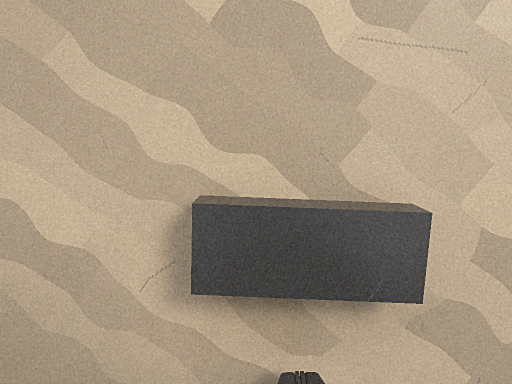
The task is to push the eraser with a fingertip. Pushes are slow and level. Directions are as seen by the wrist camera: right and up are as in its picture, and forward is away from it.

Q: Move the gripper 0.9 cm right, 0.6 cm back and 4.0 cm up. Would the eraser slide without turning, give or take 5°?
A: No.

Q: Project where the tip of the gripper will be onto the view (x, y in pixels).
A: (335, 236)

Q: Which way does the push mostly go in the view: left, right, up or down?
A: up

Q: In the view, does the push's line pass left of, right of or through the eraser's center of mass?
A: Right of it
